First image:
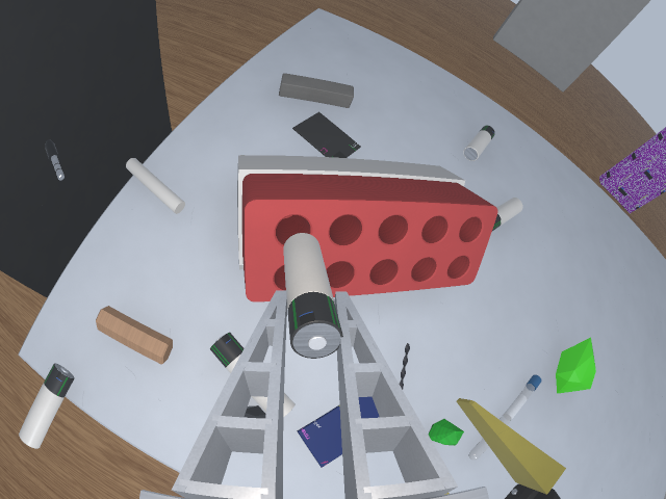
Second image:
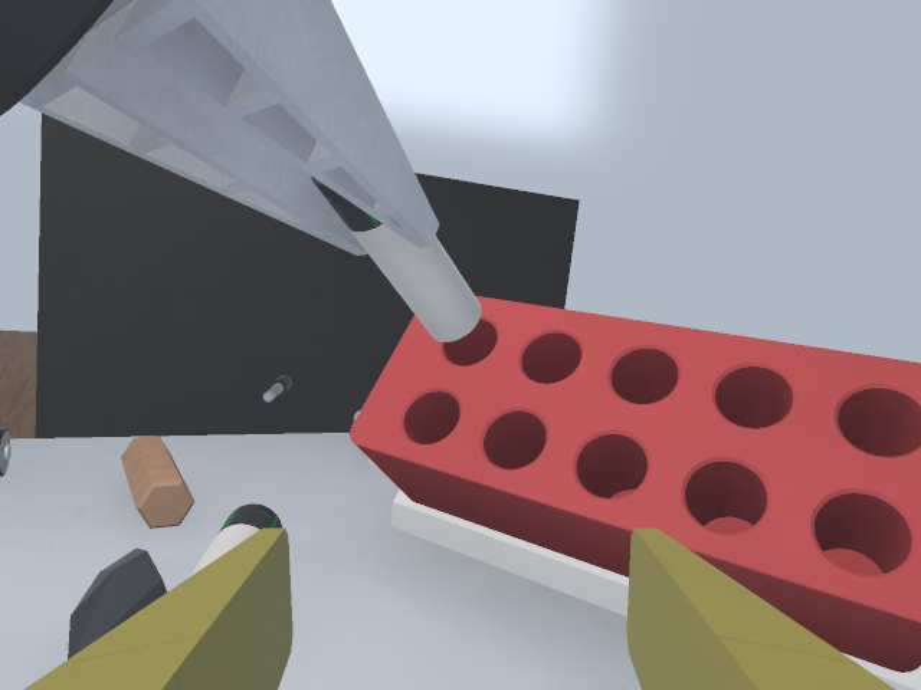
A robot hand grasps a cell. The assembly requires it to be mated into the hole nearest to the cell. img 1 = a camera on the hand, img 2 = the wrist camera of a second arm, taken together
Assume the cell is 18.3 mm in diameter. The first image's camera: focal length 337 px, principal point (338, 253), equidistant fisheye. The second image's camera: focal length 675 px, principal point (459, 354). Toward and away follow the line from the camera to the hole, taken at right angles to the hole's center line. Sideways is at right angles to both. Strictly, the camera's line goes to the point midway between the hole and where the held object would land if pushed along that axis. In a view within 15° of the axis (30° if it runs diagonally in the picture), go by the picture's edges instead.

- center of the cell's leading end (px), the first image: (301, 249)
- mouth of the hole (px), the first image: (293, 232)
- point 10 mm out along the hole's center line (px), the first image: (296, 240)
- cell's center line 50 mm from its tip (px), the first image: (312, 313)
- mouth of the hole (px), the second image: (469, 340)
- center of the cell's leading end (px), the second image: (455, 319)
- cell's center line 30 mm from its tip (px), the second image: (409, 254)
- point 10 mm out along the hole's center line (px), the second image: (458, 322)
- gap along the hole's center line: 14.8 mm
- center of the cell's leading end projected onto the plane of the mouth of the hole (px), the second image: (471, 346)
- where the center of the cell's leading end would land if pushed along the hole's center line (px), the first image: (296, 235)
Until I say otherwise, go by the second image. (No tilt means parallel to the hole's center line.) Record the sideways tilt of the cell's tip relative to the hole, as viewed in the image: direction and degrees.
Right, 4°
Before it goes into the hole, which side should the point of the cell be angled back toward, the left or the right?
It should be angled back toward the left.
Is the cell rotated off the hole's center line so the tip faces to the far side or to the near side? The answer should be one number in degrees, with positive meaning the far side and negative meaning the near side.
-5
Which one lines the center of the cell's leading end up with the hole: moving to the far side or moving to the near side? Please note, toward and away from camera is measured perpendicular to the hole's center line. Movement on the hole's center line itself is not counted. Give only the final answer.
far side
